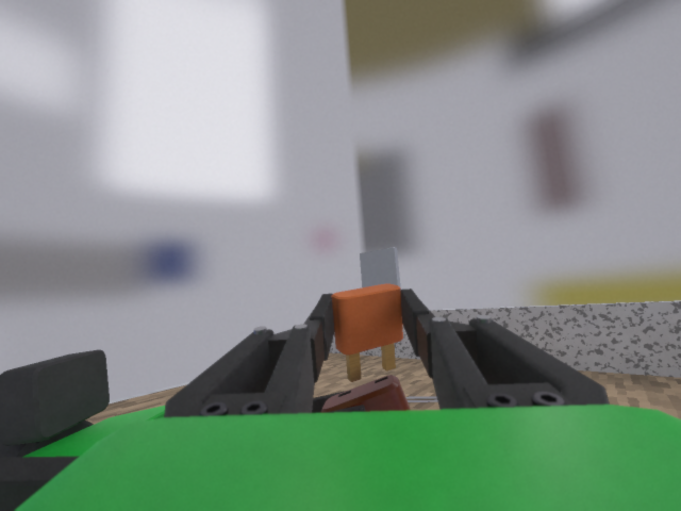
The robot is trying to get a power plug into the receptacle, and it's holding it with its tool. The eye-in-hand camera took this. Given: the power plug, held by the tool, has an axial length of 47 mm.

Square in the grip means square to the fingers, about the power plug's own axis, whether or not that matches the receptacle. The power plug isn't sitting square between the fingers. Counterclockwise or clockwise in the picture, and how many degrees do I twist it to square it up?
Clockwise, 29°
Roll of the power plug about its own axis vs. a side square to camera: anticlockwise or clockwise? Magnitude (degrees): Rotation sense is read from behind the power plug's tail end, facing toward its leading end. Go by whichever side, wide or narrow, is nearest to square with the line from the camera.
29° anticlockwise
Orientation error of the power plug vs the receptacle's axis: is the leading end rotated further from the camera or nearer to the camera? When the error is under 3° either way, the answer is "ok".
further
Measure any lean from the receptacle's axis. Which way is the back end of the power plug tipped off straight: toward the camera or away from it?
The back end is tipped toward the camera.
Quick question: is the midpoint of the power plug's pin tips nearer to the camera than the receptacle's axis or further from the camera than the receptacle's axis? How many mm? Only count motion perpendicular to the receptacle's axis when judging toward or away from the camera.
Unclear from this view: somewhere between 8 mm nearer and 3 mm further. I'd look again from closer, or from another side.
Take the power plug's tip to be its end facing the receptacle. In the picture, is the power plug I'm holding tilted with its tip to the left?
Yes
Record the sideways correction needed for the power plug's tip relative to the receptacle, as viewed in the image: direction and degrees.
Right, 16°
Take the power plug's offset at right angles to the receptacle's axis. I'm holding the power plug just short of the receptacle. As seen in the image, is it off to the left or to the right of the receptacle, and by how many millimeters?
To the right, 7 mm
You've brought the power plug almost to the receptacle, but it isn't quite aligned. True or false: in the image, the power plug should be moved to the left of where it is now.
True
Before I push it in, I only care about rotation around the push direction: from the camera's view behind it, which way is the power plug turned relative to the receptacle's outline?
Counterclockwise
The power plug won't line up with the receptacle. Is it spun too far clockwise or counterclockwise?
It's spun 29° too far counterclockwise.
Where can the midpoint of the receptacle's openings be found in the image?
[362, 386]
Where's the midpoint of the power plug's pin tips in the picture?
[372, 374]
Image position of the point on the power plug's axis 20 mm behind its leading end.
[369, 339]
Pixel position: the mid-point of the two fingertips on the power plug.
[367, 308]
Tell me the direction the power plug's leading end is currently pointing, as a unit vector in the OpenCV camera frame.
[0.08, 0.99, 0.10]
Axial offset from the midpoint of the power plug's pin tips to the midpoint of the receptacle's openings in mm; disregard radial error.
5 mm
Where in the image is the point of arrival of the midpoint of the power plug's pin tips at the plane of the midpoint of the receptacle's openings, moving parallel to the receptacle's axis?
[375, 383]
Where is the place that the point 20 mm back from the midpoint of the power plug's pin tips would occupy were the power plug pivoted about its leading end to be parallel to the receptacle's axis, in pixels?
[358, 339]
